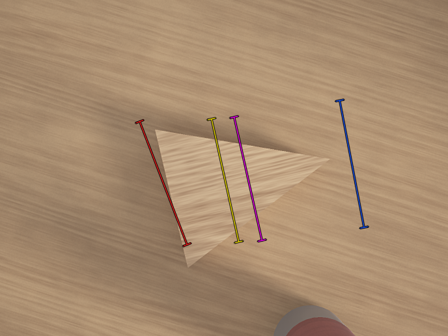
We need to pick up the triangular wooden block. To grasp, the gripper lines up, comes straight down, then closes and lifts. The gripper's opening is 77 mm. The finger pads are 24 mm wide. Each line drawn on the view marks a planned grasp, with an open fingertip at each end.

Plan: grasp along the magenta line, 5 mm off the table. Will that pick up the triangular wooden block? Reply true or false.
true
